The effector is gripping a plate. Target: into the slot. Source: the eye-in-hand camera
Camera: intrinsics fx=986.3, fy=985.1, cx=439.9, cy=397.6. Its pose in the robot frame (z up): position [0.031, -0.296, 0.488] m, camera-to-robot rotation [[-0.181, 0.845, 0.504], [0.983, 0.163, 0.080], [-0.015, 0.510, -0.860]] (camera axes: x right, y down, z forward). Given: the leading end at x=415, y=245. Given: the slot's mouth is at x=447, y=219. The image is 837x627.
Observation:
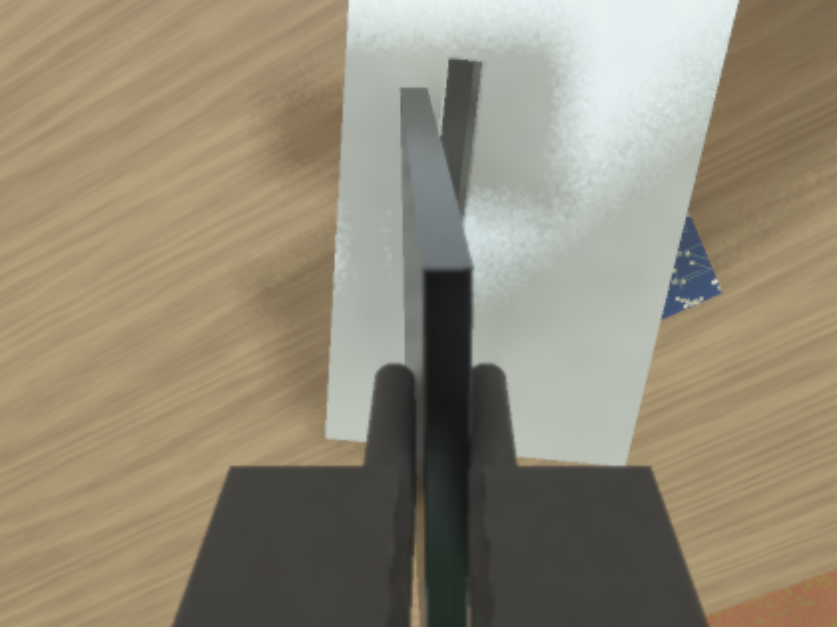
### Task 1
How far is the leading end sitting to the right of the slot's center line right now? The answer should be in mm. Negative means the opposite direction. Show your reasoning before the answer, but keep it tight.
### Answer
Leading end at x=415, y=245, slot at x=447, y=219
Gap along the axis ≈ 4.1 mm
Pushed straight in, it lands at x=416, y=236
Its miss has a component of 30.3 px to the left
Scale that way ≈ 5.68 px/mm
Offset = 30.3 / 5.68 = 5.3 mm
=> -5.3

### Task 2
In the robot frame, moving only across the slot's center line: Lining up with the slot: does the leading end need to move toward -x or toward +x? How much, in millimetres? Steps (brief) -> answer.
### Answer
Move to the right ≈ 5.3 mm, along [-0.12, 0.99, 0.00]
Move away from the viewer ≈ -3.5 mm, along [0.99, 0.12, 0.00]
x: 5.3 × -0.12 + -3.5 × 0.99 = -4.1 mm
=> 4.1 mm -x

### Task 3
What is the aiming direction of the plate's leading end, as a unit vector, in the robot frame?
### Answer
[0.07, -0.06, -1.00]

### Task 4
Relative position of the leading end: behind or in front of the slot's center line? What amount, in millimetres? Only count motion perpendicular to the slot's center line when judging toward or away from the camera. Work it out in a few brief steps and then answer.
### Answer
Leading end at x=415, y=245, slot at x=447, y=219
Gap along the axis ≈ 4.1 mm
Pushed straight in, it lands at x=416, y=236
Its miss has a component of 18.9 px away from the viewer
Scale that way ≈ 5.38 px/mm
Offset = 18.9 / 5.38 = 3.5 mm
=> 3.5 mm behind

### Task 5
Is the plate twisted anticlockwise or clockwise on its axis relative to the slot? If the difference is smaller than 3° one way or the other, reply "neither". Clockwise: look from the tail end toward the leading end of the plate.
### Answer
Anticlockwise

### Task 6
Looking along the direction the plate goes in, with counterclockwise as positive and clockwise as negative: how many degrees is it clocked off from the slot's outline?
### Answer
6°

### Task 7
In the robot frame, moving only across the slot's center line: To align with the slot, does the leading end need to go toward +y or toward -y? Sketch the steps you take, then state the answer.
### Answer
Move to the right ≈ 5.3 mm, along [-0.12, 0.99, 0.00]
Move away from the viewer ≈ -3.5 mm, along [0.99, 0.12, 0.00]
y: 5.3 × 0.99 + -3.5 × 0.12 = 4.8 mm
=> +y

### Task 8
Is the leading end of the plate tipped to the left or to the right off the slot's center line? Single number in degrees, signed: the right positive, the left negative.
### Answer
-4

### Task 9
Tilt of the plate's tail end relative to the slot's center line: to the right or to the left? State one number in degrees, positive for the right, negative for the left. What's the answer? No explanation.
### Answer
4

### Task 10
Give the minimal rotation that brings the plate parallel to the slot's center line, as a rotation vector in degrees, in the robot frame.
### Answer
[4, 4, 0]

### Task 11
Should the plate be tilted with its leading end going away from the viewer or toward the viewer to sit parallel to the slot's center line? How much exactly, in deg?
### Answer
4° toward

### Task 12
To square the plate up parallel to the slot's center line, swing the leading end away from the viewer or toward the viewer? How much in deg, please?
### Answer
4° toward
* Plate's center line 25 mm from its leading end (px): x=421, y=298
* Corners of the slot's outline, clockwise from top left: x=449, y=58, x=482, y=62, x=446, y=356, x=417, y=353
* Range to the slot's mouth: 17.6 cm
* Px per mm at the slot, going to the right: 5.7
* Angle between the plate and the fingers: 3°
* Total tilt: 5°
